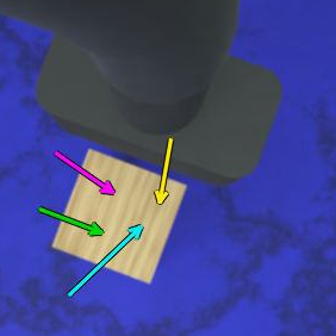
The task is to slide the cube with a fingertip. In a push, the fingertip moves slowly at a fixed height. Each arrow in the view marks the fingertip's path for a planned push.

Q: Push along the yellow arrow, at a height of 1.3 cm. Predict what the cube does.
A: It slides, and turns clockwise by about 15° (seen from above).
